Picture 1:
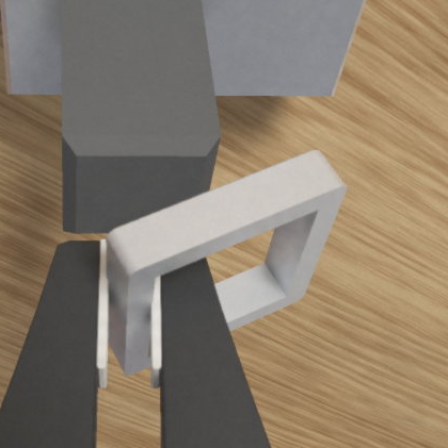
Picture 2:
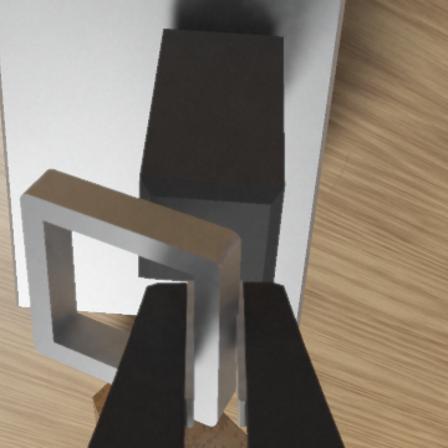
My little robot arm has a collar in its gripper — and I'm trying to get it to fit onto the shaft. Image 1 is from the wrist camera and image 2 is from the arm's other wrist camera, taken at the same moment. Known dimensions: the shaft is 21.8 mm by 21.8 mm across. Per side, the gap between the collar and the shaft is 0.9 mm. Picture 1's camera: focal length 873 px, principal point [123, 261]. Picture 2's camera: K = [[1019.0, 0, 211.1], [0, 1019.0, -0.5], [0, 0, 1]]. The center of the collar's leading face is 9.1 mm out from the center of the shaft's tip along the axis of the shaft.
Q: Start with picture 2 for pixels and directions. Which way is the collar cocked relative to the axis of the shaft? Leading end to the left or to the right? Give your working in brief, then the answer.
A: Leading end at [142, 280]
10 mm back along its center line: [106, 327]
If it were straight, that would be at [134, 337]
The difference has a component of 29.4 px to the left
At about 7.31 px/mm, that's 29.4 / 7.31 = 4.0 mm
Its tail end leans asin(4.0 / 10) = 24° that way, so its leading end points to the right
Final answer: Right
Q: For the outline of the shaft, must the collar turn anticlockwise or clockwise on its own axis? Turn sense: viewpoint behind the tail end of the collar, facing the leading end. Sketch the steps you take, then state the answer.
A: Across its leading end, its midline runs from [52, 247] to [239, 317]
Matched to the shaft, that would run from [52, 242] to [239, 321]
So it's rolled about 3° anticlockwise
Final answer: Clockwise
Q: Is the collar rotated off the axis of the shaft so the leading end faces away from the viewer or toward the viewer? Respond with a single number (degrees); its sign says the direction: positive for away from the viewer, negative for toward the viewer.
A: 2
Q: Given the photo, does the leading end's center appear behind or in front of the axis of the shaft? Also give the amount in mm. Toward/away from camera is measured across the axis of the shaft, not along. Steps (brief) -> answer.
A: Picture 2: leading end at [142, 280], shaft at [208, 243]
Picture 1: leading end at [204, 251], shaft at [137, 197]
Let g be the gap along the axis, d the offset away from picture 2's camera, and s the offset to the right in picture 2
s ≈ -9.1 mm
In picture 2 it looks 6.0 mm out along the axis: 0.72 g + 0.69 d + 0.03 s = 6.0
In picture 1 it looks 8.2 mm out along the axis: 0.78 g - 0.62 d - 0.1 s = 8.2
Solving: g = 9.1 mm, d = -0.4 mm
Final answer: In front, 0.4 mm
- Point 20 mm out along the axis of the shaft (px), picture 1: [145, 314]
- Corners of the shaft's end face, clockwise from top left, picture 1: [76, 155], [206, 156], [191, 233], [75, 233]
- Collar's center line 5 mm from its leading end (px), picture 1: [222, 278]
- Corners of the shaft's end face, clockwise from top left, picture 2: [150, 196], [270, 204], [261, 287], [149, 279]
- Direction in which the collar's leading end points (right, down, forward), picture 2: [0.44, -0.42, 0.79]
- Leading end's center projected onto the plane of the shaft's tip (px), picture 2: [148, 234]
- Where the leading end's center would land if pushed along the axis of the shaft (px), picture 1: [198, 200]
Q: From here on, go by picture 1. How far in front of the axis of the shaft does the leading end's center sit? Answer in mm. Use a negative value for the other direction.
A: -2.2
